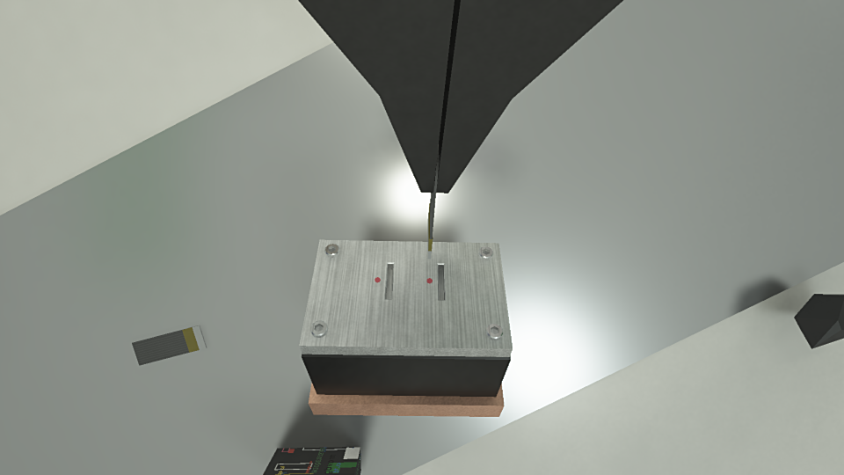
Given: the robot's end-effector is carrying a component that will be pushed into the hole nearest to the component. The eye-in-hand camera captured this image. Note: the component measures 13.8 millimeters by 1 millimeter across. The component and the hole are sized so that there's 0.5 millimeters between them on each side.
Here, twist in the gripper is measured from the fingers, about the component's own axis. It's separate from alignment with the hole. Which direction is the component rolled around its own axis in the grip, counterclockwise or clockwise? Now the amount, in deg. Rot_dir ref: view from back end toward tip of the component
0°
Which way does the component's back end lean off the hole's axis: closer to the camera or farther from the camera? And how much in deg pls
closer, 3°
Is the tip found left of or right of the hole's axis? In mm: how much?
left, 5 mm
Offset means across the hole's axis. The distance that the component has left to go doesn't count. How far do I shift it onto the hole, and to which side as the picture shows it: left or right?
5 mm to the right
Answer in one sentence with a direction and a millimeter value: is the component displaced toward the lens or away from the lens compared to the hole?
It is displaced 1 mm away from the lens.
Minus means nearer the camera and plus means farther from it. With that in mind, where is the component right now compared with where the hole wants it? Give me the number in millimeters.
+1 mm
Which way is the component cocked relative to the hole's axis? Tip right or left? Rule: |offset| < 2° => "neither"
neither
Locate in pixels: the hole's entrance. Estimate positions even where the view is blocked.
(441, 281)
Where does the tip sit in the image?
(429, 240)
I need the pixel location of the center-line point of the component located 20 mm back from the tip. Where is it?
(432, 197)
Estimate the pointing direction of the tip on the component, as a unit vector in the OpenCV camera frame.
[-0.04, 0.60, 0.80]
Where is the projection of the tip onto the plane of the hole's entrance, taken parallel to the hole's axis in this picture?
(427, 278)
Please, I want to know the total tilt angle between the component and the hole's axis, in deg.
3°
